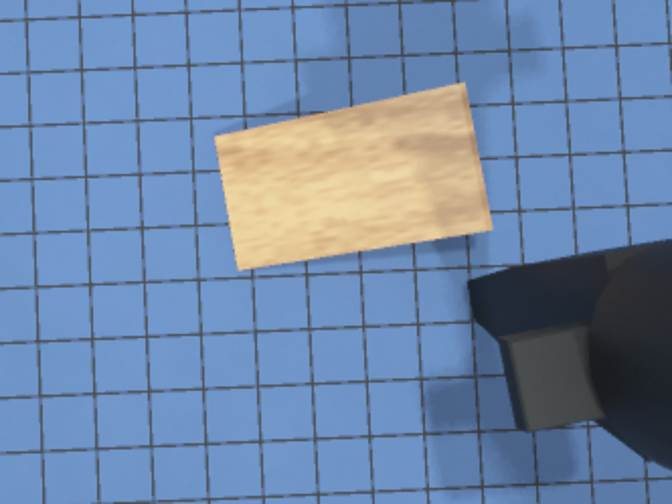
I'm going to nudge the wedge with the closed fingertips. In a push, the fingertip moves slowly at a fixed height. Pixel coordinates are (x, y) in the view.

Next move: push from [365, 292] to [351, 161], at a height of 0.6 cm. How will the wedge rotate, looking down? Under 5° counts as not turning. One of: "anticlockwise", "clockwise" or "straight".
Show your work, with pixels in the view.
In the view, it goes mostly up.
The center of mass is at [374, 176].
The push's line passes left of the center of mass.
Pushing up, left of the center of mass, turns it clockwise.
Answer: clockwise
